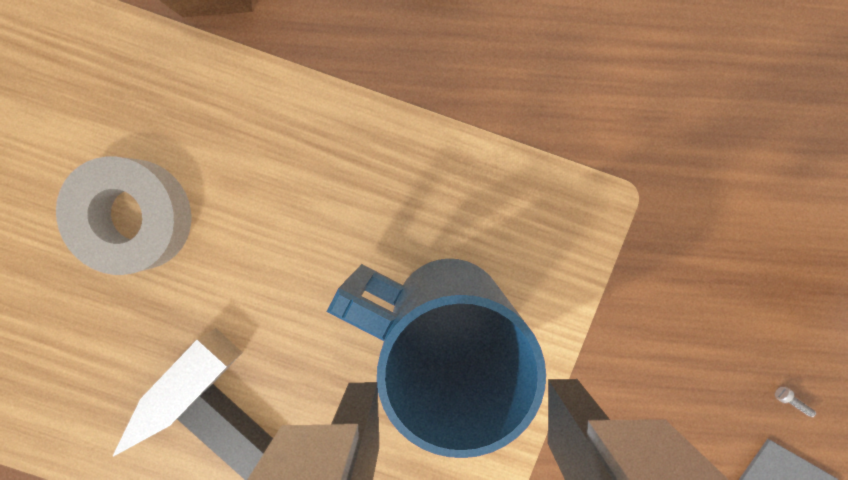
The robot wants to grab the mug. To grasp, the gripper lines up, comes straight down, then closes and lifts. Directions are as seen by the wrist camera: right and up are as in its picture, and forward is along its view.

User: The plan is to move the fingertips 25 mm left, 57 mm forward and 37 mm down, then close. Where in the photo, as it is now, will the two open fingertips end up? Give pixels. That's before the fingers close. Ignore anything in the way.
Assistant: [338, 446] and [460, 444]

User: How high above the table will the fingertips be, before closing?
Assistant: 77 mm

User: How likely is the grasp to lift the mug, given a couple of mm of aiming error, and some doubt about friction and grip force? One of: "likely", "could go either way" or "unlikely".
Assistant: unlikely

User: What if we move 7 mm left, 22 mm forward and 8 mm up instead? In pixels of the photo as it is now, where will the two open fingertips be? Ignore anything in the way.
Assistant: [365, 371] and [512, 369]

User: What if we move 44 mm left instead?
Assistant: [247, 414] and [415, 411]

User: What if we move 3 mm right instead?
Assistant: [386, 414] and [555, 411]

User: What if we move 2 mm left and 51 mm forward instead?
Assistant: [385, 370] and [511, 367]

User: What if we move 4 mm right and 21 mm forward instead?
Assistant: [393, 393] and [541, 390]

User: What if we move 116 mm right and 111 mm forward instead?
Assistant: [595, 339] and [692, 338]

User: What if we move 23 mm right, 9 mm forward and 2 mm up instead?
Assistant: [444, 400] and [604, 397]
